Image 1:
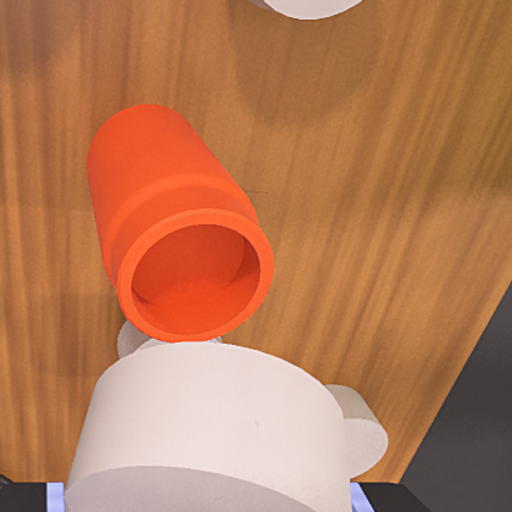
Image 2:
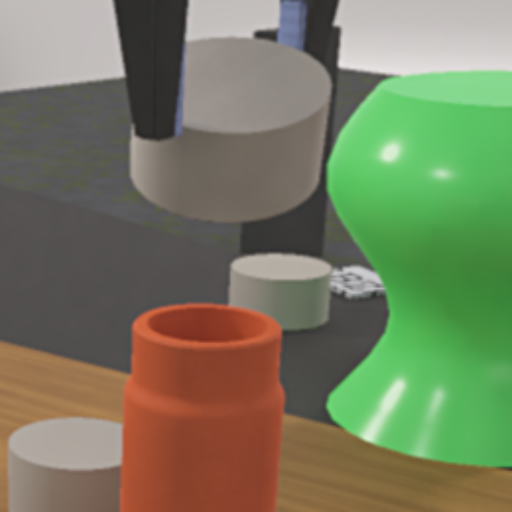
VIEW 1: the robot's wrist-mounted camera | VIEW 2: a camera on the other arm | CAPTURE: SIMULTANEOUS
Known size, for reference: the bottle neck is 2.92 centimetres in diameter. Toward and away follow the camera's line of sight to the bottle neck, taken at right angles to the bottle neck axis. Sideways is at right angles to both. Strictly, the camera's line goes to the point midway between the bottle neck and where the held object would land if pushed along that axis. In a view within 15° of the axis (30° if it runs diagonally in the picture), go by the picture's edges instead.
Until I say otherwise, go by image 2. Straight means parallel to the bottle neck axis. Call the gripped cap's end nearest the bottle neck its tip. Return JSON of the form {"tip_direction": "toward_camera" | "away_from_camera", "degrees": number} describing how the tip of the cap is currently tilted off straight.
{"tip_direction": "away_from_camera", "degrees": 20.6}
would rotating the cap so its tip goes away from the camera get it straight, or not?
no
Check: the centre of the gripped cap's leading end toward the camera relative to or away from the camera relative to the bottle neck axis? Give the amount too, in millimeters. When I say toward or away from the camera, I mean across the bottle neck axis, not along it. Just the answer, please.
6.2 mm toward
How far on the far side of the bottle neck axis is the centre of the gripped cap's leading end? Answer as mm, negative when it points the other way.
-6.2
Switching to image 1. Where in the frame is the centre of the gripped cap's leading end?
(209, 422)
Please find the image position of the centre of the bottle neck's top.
(195, 283)
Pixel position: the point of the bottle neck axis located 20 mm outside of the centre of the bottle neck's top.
(223, 347)
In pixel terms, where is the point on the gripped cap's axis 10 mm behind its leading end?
(202, 483)
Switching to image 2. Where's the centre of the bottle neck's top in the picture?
(207, 324)
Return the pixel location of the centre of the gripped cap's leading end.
(223, 170)
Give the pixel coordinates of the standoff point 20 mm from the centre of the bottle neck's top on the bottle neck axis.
(212, 226)
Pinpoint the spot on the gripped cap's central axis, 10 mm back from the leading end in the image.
(227, 123)
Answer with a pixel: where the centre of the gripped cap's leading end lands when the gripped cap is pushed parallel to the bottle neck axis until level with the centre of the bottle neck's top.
(214, 333)
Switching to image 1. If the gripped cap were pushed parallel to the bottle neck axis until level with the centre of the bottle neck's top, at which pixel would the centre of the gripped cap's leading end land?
(168, 304)
